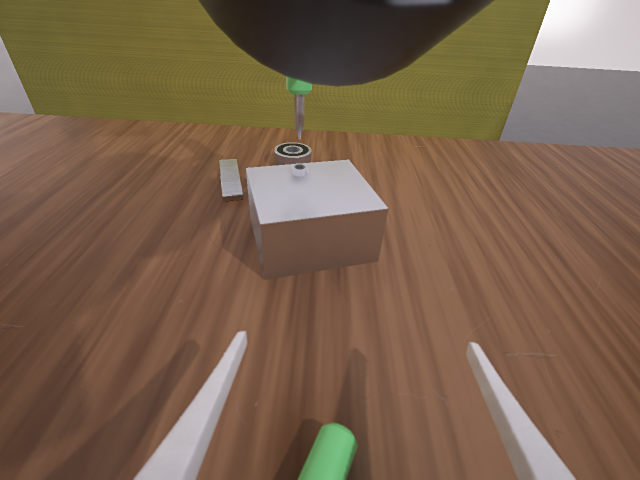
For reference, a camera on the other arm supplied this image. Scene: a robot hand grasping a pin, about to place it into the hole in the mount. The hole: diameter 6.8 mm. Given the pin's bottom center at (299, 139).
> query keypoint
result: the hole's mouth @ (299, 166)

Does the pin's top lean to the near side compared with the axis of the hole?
no
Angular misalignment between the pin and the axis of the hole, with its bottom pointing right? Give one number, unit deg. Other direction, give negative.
1
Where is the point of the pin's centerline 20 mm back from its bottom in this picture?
(299, 101)
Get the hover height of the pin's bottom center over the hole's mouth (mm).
17
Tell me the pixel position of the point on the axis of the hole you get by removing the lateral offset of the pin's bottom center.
(299, 139)
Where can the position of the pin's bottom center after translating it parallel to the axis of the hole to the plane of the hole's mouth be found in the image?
(299, 166)
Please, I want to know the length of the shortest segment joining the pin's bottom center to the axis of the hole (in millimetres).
0
